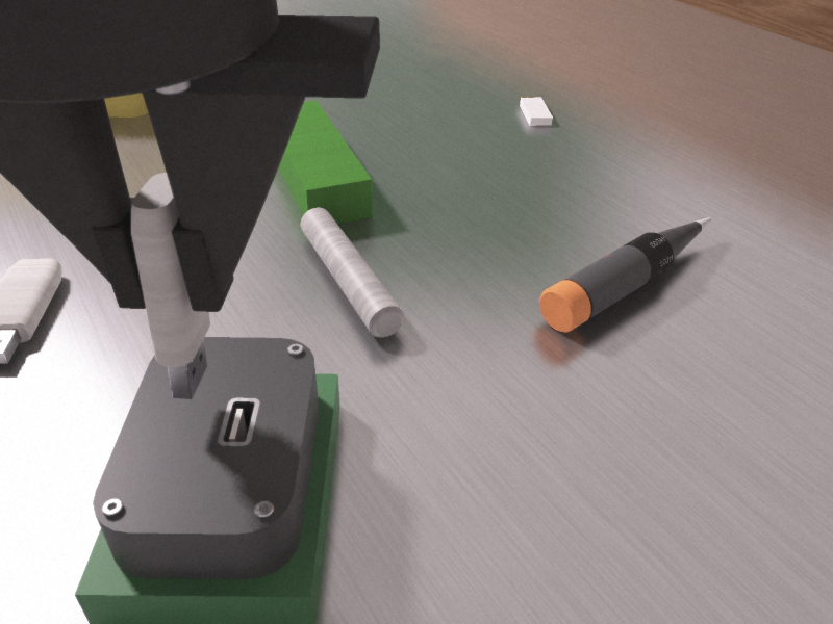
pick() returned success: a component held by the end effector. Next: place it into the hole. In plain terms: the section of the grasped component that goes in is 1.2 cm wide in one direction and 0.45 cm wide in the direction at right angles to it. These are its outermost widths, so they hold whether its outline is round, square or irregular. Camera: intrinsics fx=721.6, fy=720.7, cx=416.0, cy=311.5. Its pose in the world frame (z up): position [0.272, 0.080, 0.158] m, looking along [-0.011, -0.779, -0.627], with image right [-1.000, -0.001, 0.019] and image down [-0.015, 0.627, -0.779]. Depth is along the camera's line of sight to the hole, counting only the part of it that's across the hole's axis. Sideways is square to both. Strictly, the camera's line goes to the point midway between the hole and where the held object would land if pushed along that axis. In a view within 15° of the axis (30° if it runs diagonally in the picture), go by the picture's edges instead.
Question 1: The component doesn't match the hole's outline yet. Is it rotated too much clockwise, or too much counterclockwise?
It's rotated too much clockwise.

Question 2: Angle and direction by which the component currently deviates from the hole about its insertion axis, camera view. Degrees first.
3.9° clockwise

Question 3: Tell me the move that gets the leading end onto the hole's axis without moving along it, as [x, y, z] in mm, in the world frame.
[-11.0, 4.3, 0.0]

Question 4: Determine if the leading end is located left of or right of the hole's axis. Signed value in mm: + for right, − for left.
-8.8

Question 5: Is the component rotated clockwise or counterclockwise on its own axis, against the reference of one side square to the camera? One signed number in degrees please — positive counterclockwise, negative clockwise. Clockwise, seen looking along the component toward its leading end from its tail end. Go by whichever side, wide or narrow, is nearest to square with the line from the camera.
-23.6

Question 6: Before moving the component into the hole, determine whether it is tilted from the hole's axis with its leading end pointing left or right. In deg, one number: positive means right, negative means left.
-3.4

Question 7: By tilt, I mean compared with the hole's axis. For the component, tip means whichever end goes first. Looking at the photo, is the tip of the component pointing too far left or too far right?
It's pointing too far left.

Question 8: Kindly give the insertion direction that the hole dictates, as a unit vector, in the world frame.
[0.00, 0.00, -1.00]

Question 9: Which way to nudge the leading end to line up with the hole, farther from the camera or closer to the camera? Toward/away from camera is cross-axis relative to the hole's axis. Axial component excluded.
Closer

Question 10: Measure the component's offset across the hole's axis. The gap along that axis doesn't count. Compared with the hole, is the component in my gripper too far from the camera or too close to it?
It's too far from the camera.

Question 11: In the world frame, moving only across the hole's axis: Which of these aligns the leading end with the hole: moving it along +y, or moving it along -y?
+y

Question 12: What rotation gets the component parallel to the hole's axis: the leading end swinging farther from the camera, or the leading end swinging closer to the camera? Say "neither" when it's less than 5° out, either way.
neither

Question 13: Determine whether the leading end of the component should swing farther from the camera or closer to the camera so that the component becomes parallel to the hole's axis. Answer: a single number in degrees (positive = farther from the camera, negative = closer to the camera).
1.4

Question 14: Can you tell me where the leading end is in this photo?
(190, 382)

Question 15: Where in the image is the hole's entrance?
(239, 421)

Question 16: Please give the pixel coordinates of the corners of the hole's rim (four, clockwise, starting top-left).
(233, 401), (255, 401), (245, 442), (222, 441)

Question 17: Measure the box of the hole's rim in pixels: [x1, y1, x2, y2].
[222, 401, 255, 442]

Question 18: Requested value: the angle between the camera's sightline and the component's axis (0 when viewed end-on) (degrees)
49.1°

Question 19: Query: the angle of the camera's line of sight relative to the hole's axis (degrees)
43.9°

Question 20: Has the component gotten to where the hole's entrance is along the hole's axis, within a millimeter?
No

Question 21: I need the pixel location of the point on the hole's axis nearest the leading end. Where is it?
(234, 395)

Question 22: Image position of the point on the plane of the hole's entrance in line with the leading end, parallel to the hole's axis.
(196, 407)
